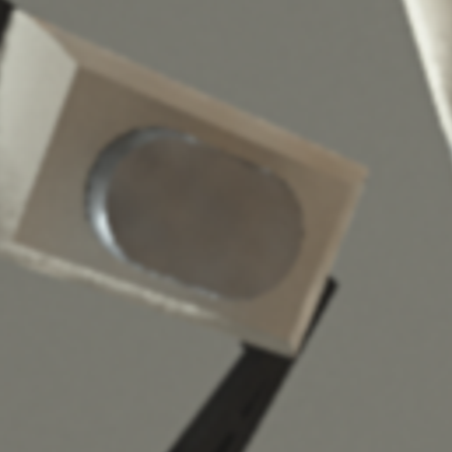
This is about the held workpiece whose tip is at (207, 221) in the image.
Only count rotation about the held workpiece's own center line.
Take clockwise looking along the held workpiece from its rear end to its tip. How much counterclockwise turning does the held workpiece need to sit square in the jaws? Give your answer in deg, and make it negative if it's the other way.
17
